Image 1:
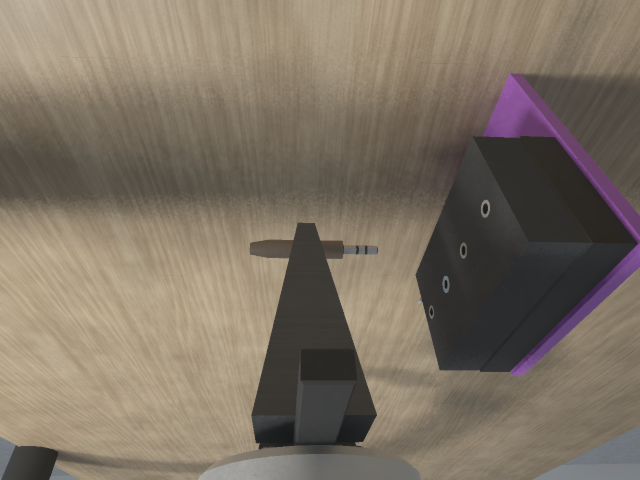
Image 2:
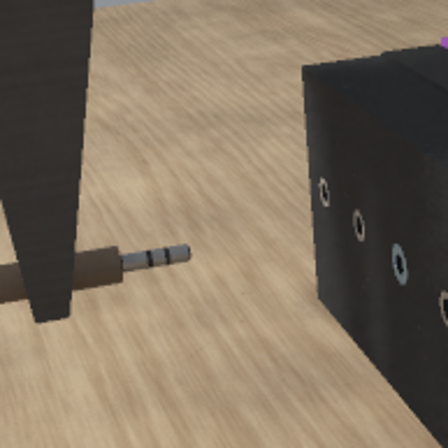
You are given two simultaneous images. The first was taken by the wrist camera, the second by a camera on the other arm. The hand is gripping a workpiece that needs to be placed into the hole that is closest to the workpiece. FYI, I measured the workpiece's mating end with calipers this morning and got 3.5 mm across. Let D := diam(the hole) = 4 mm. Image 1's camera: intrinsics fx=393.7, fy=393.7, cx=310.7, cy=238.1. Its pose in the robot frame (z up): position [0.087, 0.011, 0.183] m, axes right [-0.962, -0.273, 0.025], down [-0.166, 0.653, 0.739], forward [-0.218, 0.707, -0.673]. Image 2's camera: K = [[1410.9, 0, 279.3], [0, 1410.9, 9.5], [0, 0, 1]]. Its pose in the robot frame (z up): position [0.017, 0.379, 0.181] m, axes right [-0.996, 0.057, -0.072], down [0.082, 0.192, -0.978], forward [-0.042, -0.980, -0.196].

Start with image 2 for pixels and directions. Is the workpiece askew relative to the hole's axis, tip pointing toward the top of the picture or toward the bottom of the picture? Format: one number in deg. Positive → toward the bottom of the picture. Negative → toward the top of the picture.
0
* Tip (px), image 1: x=377, y=250
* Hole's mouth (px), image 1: x=463, y=250
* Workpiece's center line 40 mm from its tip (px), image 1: x=276, y=248
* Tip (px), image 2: x=189, y=252
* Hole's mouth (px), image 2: x=359, y=225
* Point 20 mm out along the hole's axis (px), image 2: x=264, y=241
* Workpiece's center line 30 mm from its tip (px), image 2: x=36, y=278
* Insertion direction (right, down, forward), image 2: [0.96, -0.12, 0.26]
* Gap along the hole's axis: 35 mm
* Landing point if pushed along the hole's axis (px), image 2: x=359, y=223
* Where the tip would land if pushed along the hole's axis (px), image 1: x=463, y=251

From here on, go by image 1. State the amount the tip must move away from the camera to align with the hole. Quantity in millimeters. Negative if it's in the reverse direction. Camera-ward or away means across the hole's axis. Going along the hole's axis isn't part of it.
0

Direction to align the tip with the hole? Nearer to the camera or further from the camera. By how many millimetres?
0 mm
